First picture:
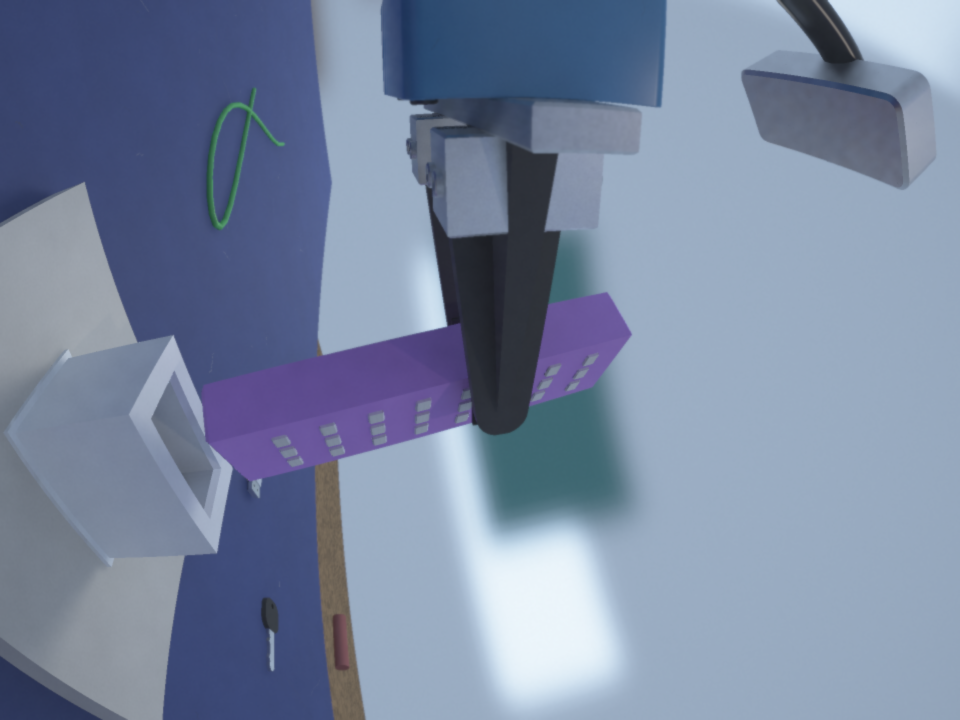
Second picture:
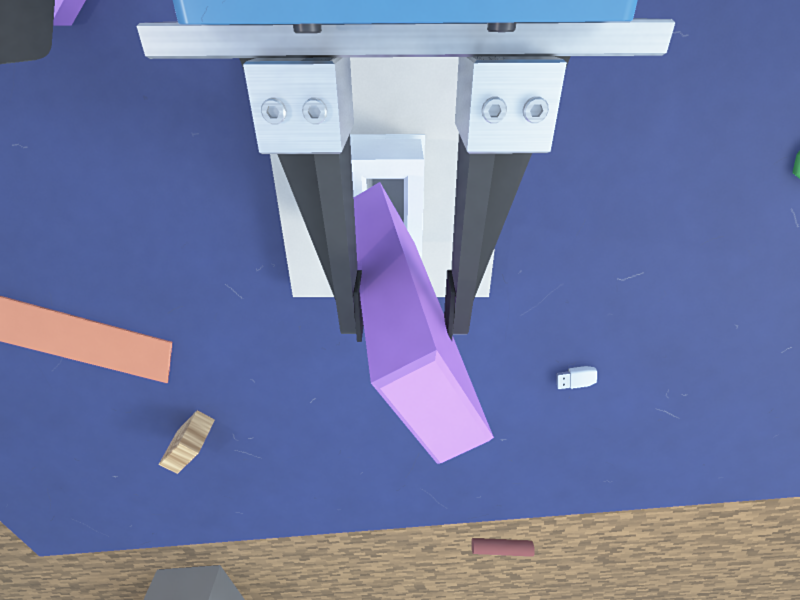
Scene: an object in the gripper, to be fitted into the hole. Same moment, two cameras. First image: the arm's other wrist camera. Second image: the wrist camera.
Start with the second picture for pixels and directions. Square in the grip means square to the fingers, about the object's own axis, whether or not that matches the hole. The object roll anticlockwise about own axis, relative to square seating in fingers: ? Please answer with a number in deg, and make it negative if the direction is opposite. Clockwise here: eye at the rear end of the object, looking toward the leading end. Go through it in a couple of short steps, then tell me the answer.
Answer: Across its leading end, its midline runs from (370, 228) to (395, 214)
Square in the fingers, that would run from (368, 222) to (396, 220)
So it's rolled about 28° anticlockwise
=> +28

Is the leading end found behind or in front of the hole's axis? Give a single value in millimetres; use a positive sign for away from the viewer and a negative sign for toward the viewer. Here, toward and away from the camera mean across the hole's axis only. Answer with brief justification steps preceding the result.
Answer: The second picture: leading end at (382, 221), hole at (385, 216)
The first picture: leading end at (223, 438), hole at (190, 447)
Let g be the gap along the axis, d the offset away from the second picture's camera, and s the offset to the right in the second picture
s ≈ -1.1 mm
In the second picture it looks 2.4 mm out along the axis: 0.37 g + 0.93 d + 0.01 s = 2.4
In the first picture it looks 9.4 mm out along the axis: 0.89 g + 0.24 d + 0.38 s = 9.4
Solving: g = 11.6 mm, d = -2.0 mm
=> -2.0

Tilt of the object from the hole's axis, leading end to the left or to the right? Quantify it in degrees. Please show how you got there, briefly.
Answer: Leading end at (382, 221)
50 mm back along its center line: (398, 276)
If it were straight, that would be at (376, 277)
The difference has a component of 21.9 px to the right
At about 2.94 px/mm, that's 21.9 / 2.94 = 7.4 mm
Its rear end leans asin(7.4 / 50) = 9° that way, so its leading end points to the left
=> left, 9°

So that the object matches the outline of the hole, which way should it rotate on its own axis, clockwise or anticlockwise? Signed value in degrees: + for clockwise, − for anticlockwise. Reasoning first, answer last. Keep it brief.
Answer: Across its leading end, its midline runs from (370, 228) to (395, 214)
Matched to the hole, that would run from (368, 222) to (396, 220)
So it's rolled about 28° anticlockwise
=> +28

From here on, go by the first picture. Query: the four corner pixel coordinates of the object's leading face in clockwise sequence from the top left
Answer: (201, 393), (237, 436), (244, 477), (205, 441)

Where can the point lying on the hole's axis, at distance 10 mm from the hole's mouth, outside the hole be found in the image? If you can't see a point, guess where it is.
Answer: (221, 443)

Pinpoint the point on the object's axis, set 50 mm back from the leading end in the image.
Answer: (402, 393)

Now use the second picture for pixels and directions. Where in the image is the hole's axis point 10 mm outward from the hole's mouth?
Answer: (384, 224)

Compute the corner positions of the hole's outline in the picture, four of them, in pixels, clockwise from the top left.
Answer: (365, 179), (403, 179), (403, 249), (369, 249)

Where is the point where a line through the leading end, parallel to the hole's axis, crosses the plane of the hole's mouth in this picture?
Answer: (383, 211)

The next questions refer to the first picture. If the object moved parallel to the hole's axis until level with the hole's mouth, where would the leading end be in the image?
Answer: (186, 443)
